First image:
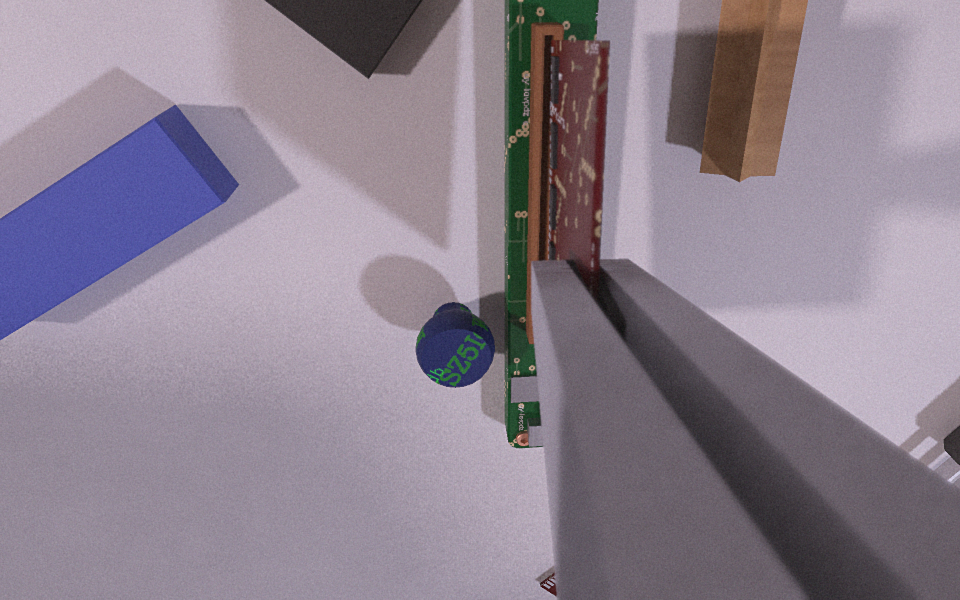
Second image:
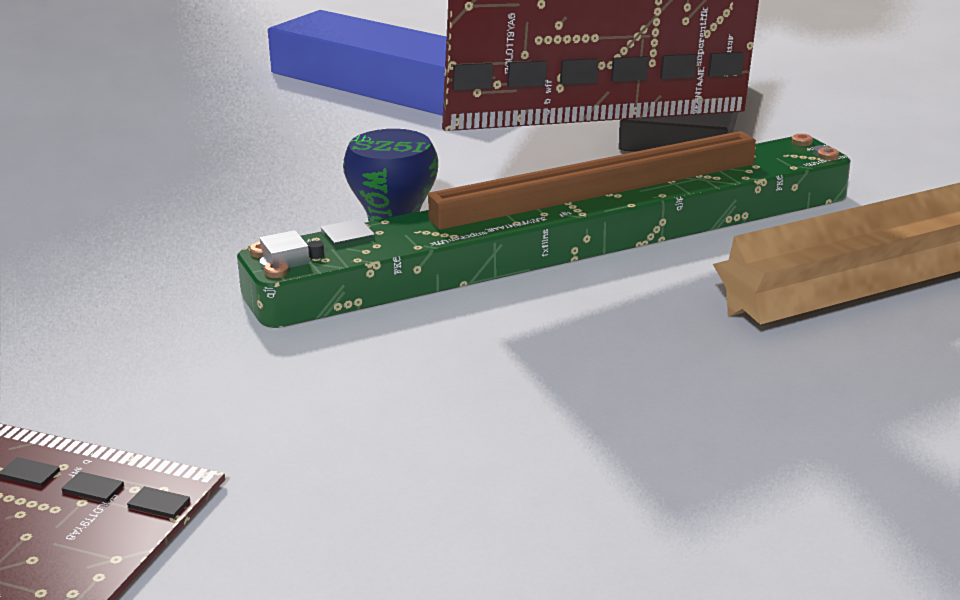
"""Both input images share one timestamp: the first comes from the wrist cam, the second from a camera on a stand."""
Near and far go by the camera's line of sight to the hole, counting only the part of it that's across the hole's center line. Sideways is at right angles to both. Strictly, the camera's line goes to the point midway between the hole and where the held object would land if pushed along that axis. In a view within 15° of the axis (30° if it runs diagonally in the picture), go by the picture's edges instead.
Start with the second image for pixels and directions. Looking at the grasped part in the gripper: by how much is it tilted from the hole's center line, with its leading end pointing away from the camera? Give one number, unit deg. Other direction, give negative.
-6
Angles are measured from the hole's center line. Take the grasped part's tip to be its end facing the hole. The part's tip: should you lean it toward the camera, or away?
away
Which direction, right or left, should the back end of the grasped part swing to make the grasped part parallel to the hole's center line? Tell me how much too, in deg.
left, 4 deg
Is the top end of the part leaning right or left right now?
Right
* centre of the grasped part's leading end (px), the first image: (552, 217)
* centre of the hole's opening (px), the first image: (544, 203)
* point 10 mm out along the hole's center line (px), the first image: (551, 217)
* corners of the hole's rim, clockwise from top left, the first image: (544, 41), (554, 40), (544, 334), (536, 334)
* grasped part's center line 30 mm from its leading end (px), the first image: (567, 253)
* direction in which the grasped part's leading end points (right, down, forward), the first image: [-0.02, -0.37, 0.93]
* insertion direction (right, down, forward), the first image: [-0.09, -0.47, 0.88]
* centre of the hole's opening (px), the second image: (598, 164)
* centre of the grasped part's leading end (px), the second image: (600, 120)
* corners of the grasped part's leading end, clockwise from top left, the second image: (449, 129), (734, 110), (738, 112), (452, 131)
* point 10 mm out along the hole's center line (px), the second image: (599, 126)
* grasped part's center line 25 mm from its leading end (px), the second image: (610, 17)
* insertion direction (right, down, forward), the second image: [0.02, 0.88, 0.47]
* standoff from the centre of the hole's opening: 1.2 cm
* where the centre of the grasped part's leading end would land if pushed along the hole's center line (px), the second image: (599, 164)
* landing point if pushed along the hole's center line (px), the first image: (544, 202)
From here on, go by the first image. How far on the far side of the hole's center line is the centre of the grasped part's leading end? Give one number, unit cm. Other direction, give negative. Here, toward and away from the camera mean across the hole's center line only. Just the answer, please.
0.0
